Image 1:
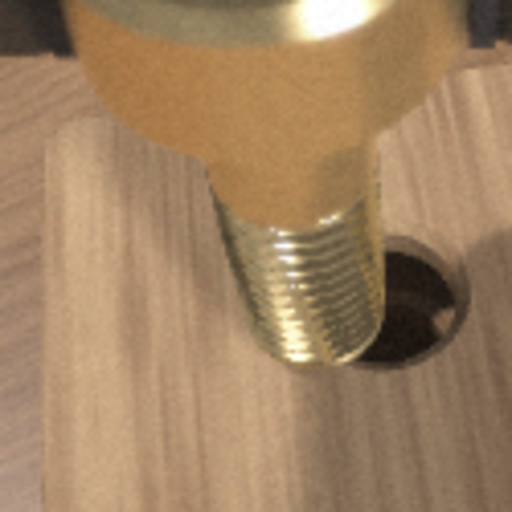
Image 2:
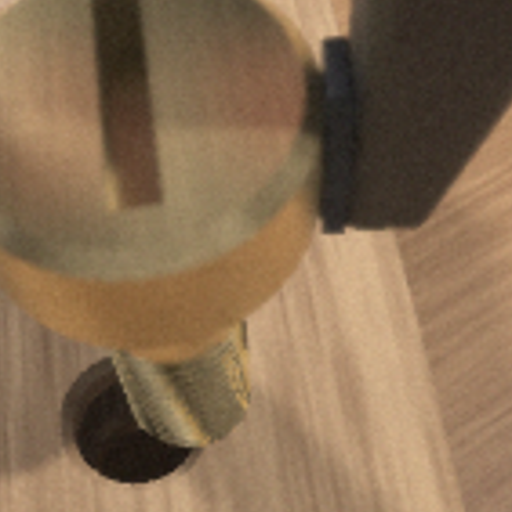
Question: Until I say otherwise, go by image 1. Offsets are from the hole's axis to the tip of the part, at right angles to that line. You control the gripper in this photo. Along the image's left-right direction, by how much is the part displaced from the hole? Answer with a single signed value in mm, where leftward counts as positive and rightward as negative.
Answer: +7.8 mm

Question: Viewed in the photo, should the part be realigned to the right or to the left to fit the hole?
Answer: Right

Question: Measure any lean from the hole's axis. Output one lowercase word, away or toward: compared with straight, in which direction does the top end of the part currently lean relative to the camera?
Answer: away

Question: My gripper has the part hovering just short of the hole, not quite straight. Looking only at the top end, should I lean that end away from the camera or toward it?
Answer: Toward the camera.

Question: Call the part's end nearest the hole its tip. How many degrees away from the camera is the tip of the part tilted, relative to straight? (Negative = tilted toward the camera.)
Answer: -2°

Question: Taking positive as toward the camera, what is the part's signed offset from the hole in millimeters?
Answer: +2.2 mm

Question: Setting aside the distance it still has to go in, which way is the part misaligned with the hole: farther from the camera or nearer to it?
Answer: Nearer
